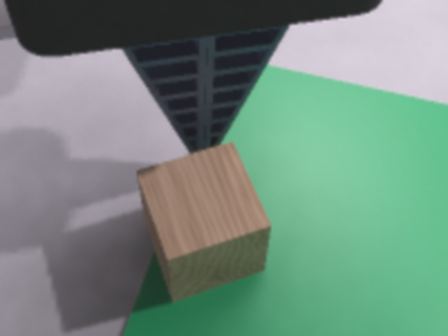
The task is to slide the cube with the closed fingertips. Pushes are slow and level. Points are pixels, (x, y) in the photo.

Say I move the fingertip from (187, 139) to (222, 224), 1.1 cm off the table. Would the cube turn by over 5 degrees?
Yes
